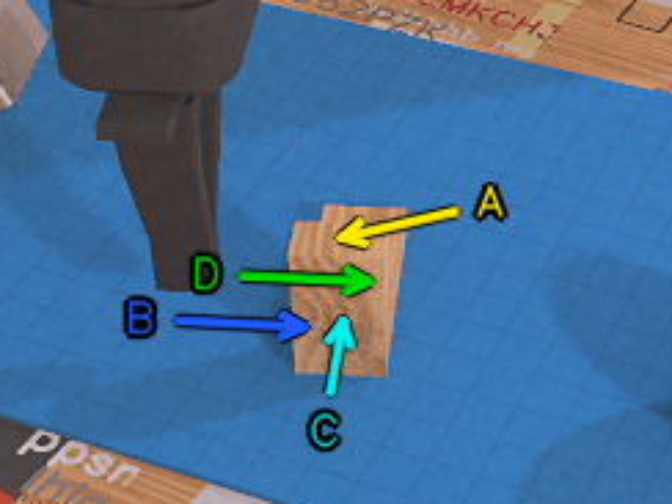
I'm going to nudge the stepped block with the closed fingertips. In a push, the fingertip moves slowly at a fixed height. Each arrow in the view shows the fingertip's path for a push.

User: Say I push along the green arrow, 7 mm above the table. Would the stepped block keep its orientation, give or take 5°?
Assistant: No.
